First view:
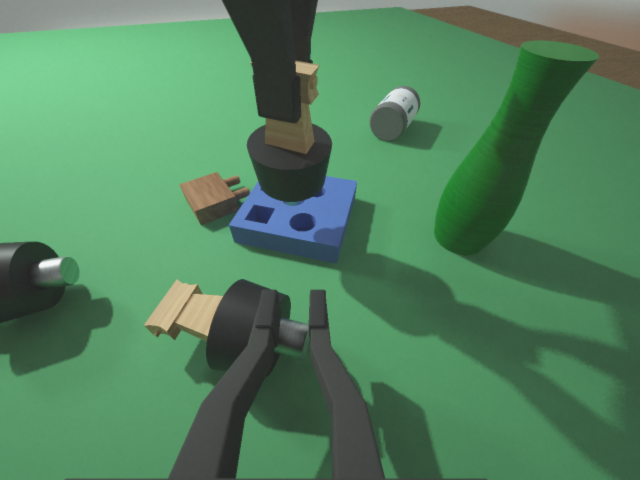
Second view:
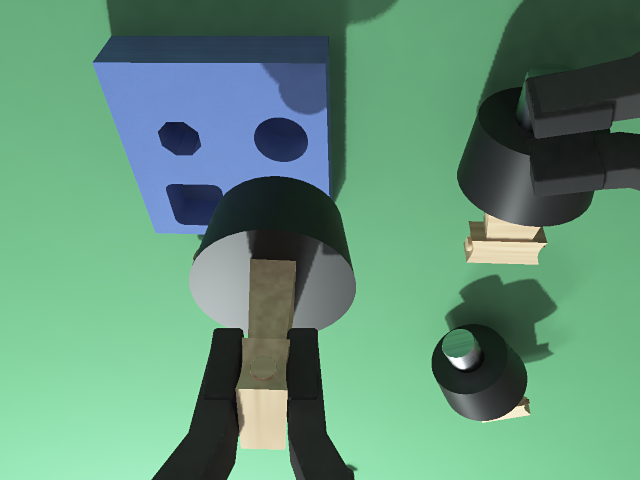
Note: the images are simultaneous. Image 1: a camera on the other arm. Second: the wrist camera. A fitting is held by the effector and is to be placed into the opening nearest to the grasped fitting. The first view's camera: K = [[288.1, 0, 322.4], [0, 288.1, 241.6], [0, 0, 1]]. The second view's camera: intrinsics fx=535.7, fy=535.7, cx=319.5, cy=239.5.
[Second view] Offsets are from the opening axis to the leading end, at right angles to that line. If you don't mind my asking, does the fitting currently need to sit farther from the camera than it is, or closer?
closer
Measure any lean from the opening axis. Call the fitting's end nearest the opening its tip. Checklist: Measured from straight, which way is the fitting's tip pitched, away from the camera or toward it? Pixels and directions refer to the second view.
The tip is pitched 3.0° away from the camera.
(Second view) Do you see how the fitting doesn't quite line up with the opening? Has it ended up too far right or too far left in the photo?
It's ended up too far right.
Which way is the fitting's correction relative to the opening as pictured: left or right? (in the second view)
Left
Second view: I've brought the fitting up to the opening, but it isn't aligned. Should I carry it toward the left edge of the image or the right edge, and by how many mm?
The left edge, 3.2 mm
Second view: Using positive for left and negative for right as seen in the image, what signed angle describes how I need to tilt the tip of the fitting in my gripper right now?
-3.4°
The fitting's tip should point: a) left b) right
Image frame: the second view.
b
